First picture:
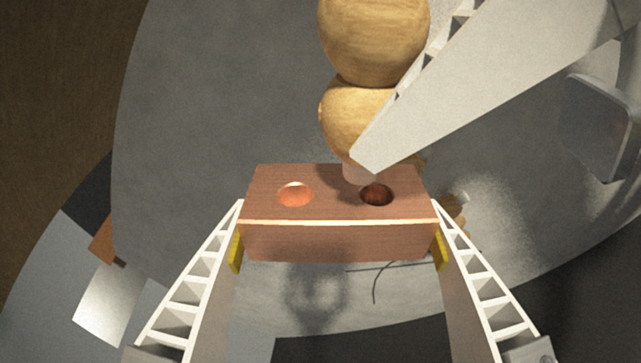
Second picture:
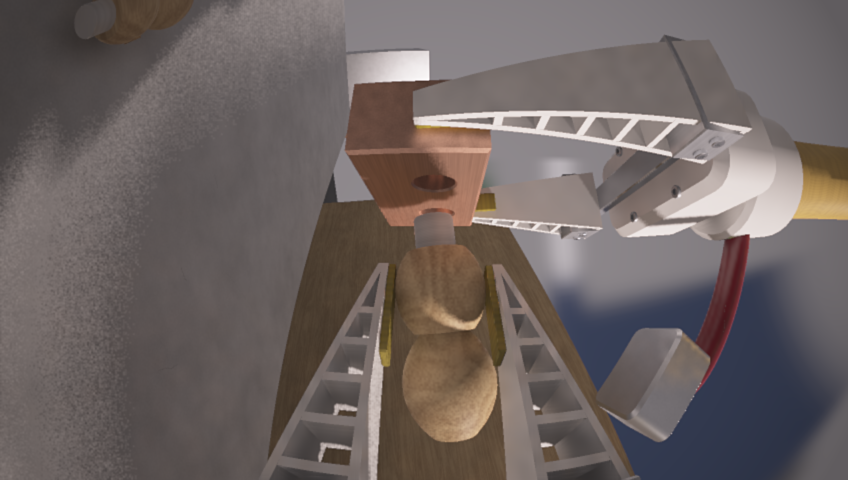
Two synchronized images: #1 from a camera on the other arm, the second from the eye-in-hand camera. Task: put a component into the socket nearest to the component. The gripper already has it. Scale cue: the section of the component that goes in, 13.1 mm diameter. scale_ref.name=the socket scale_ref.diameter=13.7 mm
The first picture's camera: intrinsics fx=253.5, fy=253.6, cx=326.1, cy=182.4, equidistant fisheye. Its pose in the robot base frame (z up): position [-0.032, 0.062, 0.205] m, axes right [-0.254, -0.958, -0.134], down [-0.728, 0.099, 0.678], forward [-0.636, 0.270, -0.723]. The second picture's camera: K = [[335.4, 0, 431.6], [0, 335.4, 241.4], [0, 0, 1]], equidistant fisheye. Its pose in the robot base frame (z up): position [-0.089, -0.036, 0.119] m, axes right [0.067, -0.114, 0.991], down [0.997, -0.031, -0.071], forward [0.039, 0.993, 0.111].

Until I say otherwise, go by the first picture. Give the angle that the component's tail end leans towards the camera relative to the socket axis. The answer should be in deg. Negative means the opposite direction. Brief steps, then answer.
If it were straight, the component would be seen about 55° from end-on
It's seen about 49° from end-on
Its tail end leans 55 - 49 = 6° nearer to the camera, so its leading end points further from the camera
=> 6
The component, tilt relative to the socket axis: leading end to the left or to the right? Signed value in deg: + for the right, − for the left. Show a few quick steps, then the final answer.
Leading end at (359, 173)
50 mm back along its center line: (372, 35)
If it were straight, that would be at (369, 33)
The difference has a component of 3.8 px to the right
At about 3.55 px/mm, that's 3.8 / 3.55 = 1.1 mm
Its tail end leans asin(1.1 / 50) = 1° that way, so its leading end points to the left
=> -1
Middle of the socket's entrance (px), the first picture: (376, 193)
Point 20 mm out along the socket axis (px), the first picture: (382, 150)
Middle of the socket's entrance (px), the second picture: (434, 184)
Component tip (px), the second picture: (432, 218)
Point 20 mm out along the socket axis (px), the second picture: (433, 245)
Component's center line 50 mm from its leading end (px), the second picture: (448, 369)
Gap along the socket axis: 9.2 mm
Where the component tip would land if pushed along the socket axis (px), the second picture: (433, 192)
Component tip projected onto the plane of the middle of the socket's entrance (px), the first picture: (358, 193)
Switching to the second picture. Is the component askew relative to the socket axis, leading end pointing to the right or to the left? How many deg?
Left, 6°
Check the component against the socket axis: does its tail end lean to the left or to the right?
Right
